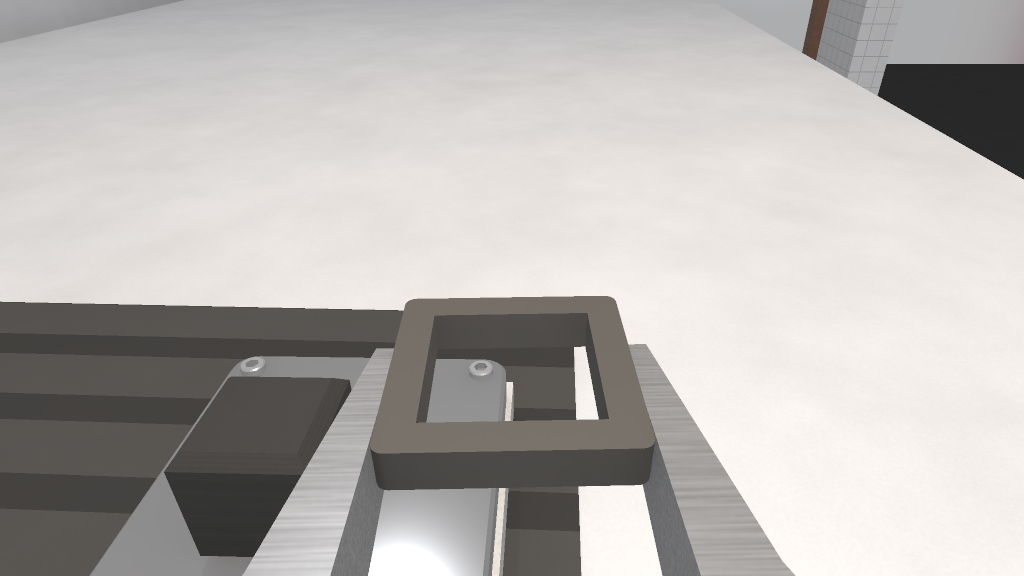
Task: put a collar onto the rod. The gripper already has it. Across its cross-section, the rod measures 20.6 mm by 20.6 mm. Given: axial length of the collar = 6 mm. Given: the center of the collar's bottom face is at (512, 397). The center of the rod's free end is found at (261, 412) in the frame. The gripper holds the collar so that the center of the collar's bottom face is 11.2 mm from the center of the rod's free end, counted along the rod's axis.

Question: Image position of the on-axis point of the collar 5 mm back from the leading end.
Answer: (511, 366)
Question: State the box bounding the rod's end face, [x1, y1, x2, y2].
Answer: [180, 376, 332, 453]
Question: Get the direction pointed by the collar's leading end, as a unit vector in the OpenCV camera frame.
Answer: [0.01, 0.86, 0.52]
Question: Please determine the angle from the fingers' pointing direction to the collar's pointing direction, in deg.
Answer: 90°
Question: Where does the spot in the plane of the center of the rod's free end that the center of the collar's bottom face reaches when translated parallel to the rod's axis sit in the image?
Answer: (513, 459)
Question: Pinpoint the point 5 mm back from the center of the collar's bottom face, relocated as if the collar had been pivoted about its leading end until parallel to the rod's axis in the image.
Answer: (511, 366)
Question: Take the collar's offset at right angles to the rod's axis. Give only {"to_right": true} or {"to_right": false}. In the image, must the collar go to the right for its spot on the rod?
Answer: {"to_right": false}
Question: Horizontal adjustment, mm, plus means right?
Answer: -33.6 mm
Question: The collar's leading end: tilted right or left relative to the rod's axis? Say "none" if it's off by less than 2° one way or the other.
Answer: none
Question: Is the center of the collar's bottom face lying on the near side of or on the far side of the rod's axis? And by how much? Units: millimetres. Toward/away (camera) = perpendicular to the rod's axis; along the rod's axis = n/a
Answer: Near side, 20.9 mm
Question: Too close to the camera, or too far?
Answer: Too close.
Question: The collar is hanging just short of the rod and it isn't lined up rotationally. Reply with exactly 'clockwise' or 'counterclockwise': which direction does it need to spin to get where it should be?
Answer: clockwise
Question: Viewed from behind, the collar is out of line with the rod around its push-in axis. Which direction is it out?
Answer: Counterclockwise
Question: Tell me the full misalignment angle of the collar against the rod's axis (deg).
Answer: 0°
